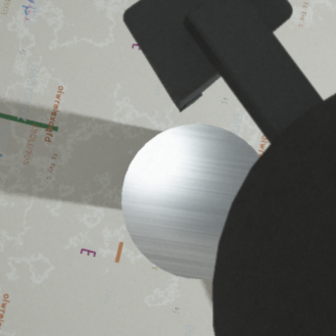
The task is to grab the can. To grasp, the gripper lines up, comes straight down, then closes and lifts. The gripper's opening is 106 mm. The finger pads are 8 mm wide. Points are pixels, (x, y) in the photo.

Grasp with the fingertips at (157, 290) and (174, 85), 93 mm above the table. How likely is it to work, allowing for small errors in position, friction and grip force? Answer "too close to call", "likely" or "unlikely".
likely
